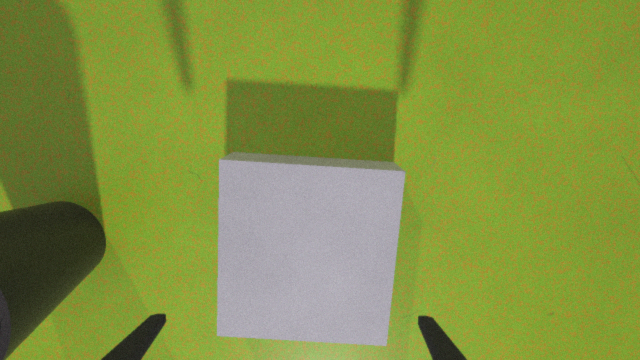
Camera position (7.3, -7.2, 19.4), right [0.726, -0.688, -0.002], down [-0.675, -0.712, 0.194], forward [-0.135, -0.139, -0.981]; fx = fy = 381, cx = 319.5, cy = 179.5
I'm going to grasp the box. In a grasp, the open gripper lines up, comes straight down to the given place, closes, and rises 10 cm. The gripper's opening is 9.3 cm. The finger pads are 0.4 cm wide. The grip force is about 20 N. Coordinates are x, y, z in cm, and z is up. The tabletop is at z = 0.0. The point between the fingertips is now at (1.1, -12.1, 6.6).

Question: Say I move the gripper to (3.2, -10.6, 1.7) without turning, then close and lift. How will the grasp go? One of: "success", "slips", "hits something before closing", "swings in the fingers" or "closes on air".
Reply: success
